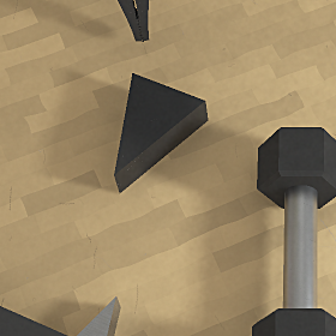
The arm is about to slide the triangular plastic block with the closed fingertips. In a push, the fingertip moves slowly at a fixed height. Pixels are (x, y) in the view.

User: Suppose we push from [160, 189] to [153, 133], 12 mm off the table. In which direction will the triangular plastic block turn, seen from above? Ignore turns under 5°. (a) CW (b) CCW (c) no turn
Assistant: a
